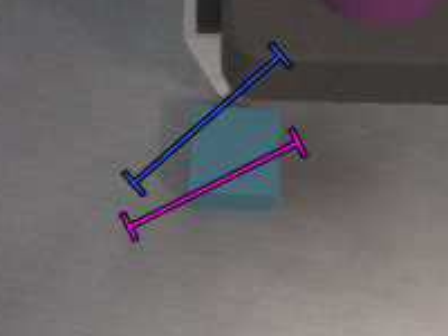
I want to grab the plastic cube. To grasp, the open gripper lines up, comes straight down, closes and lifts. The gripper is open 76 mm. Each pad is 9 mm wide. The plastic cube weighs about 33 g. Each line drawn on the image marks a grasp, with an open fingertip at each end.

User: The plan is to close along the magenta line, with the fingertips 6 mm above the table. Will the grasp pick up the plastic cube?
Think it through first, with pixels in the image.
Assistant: Open fingertips: (129, 226) and (297, 142)
Way in: clear.
The fingers overlap it by 27 mm from their tips.
Width at the pads: 40 mm
Once gripped, the pads press on it about 10° from head-on.
Weight: about 33 g
Center of mass: (233, 160), 5 mm horizontally from the middle of where it's gripped
The pads can hold that.
Answer: Yes
